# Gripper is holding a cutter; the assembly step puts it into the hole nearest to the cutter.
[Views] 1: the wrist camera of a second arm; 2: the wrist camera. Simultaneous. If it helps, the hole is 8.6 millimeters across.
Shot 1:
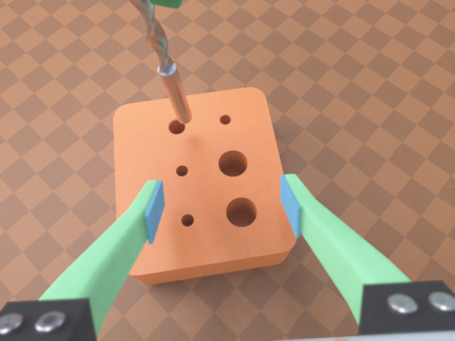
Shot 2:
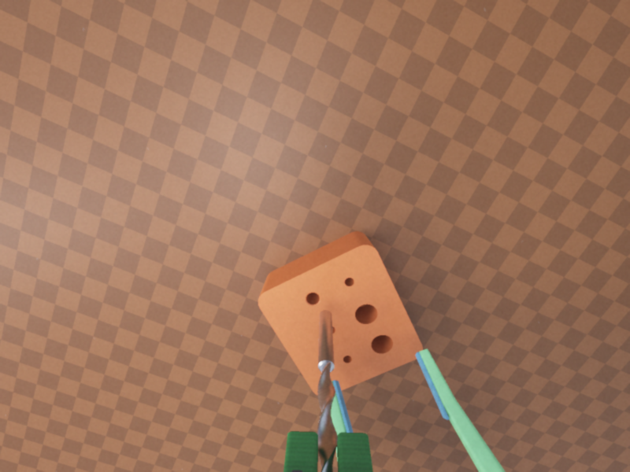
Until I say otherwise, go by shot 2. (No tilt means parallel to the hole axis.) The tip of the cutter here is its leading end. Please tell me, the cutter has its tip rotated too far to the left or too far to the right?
Too far to the right.
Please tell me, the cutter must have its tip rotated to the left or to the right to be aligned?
To the left.
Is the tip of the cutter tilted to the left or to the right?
The tip is tilted to the right.
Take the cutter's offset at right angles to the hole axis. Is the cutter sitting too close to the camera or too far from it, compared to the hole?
Too far
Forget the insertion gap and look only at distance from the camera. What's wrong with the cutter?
Too far from the camera.
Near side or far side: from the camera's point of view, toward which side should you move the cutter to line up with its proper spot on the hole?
Near side
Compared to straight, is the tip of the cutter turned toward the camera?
Yes
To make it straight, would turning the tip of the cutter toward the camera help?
No
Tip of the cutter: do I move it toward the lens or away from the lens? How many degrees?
Away from the lens, 3°
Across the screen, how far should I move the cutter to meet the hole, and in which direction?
7.2 mm to the left
